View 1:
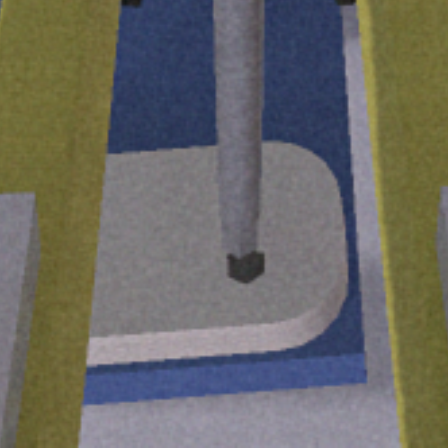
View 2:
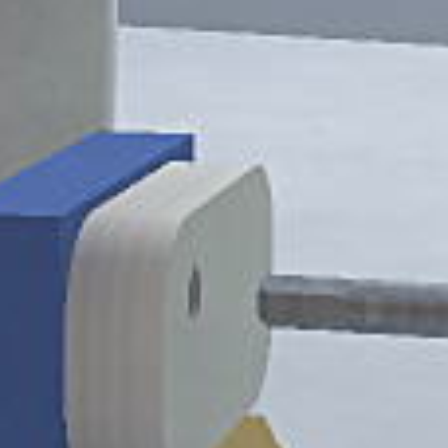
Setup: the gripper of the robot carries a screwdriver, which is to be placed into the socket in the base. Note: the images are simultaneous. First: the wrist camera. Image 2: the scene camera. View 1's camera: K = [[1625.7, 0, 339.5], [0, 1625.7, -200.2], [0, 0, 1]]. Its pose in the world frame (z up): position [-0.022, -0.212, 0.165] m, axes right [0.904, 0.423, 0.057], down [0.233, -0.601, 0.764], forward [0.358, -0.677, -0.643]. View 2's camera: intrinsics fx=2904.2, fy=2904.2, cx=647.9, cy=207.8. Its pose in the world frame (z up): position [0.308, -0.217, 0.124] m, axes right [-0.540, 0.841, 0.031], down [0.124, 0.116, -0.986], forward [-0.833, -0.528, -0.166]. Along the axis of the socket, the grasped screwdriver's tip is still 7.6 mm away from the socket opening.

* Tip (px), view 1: (239, 240)
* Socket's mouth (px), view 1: (245, 263)
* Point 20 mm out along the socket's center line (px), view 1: (230, 204)
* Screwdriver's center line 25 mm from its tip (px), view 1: (239, 161)
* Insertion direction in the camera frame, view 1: [0.06, 0.64, 0.77]
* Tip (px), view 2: (263, 300)
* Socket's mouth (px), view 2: (194, 294)
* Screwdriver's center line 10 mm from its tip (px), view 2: (351, 305)
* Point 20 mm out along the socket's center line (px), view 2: (374, 303)
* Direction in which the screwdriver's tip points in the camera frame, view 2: [-0.98, -0.05, 0.17]
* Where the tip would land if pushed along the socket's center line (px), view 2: (195, 297)
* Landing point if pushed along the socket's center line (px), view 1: (245, 262)
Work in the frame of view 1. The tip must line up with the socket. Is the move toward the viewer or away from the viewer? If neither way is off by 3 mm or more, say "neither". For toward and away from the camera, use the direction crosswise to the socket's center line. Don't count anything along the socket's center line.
neither
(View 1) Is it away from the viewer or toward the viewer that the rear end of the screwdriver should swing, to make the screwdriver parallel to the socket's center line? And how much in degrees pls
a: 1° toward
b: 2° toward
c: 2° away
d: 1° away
c
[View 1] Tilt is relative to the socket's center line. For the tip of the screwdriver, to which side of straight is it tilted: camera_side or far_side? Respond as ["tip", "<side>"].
["tip", "far_side"]
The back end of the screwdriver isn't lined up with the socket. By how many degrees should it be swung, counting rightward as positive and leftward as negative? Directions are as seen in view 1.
-6°
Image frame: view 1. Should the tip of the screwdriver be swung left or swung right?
It should be swung right.
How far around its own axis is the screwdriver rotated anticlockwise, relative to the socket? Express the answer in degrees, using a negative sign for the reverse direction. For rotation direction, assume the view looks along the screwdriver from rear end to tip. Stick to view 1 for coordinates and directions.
-1
